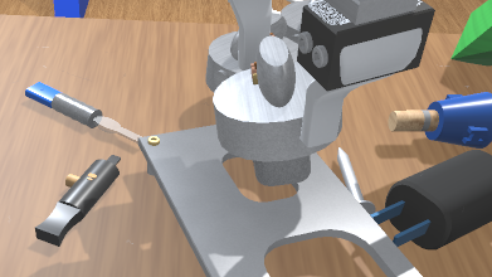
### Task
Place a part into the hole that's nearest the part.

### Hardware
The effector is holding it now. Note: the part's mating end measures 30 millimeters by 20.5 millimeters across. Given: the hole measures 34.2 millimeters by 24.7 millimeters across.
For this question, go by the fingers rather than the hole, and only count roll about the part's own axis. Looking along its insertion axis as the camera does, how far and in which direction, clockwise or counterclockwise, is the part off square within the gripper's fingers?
It's 19° clockwise off square in the fingers.
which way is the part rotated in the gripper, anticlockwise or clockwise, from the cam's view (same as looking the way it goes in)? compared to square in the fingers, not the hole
clockwise
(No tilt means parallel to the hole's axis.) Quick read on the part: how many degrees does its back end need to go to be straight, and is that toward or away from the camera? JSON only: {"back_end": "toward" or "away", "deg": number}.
{"back_end": "toward", "deg": 2}
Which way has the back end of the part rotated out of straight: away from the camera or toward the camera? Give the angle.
Away from the camera, 2°
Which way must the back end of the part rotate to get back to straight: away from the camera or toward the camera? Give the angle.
Toward the camera, 2°
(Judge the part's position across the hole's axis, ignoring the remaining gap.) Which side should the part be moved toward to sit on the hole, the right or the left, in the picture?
left
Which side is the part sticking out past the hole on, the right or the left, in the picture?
right
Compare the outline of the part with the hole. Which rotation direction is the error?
Clockwise
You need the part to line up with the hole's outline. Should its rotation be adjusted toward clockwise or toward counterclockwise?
It should be adjusted toward counterclockwise.
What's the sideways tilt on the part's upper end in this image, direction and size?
Left, 13°
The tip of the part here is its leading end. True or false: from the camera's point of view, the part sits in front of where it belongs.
True
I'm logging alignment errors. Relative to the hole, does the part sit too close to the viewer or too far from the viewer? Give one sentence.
It sits too close to the viewer.
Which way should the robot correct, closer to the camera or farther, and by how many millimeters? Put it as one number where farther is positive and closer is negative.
+3.1 mm
